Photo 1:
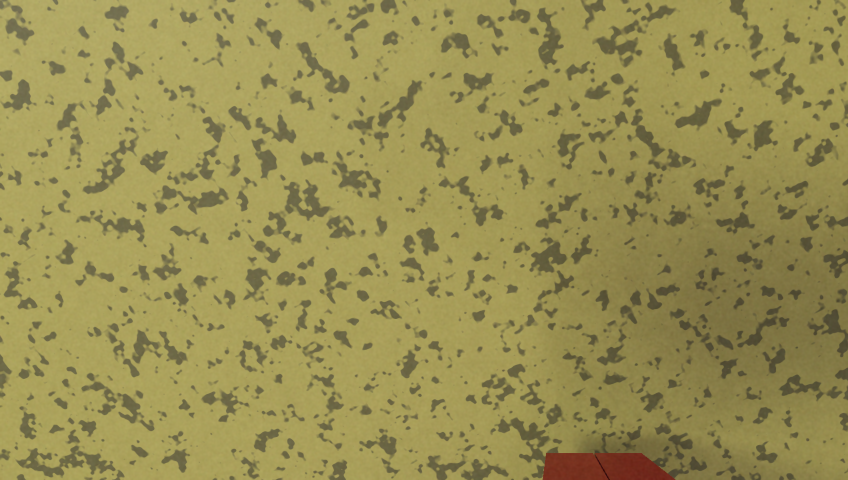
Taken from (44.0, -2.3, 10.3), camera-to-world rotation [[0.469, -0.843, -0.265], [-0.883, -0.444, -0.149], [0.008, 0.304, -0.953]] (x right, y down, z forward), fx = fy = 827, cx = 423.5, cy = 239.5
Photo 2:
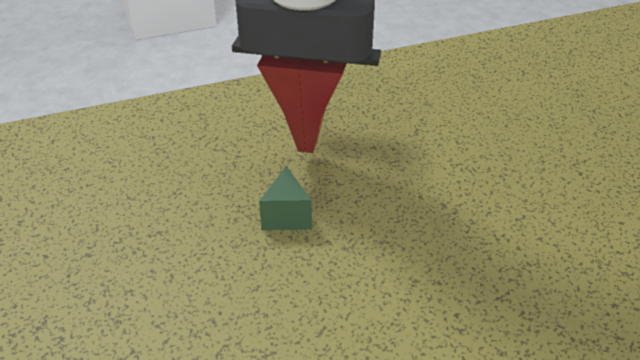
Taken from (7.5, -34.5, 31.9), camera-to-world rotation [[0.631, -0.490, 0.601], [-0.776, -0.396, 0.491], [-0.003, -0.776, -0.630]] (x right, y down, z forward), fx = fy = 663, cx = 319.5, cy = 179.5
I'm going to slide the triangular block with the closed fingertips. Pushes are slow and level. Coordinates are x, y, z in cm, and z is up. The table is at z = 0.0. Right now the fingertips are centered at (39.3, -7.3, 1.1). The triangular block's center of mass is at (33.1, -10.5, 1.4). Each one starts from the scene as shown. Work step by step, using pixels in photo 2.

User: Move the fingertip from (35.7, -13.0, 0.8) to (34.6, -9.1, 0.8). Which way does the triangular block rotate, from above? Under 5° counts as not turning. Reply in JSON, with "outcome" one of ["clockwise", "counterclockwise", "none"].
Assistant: Center of mass: (286, 203)
Path: (337, 204) to (285, 189)
Looking along the push, its line passes 1.8 cm right of the center of mass.
Pushing on the right turns it counterclockwise.
Answer: {"outcome": "counterclockwise"}

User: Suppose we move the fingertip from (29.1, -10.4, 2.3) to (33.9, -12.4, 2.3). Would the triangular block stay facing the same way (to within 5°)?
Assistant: Center of mass: (286, 203)
Path: (244, 222) to (314, 198)
Looking along the push, its line passes 1.4 cm right of the center of mass.
Pushing on the right turns it counterclockwise.
Answer: No.
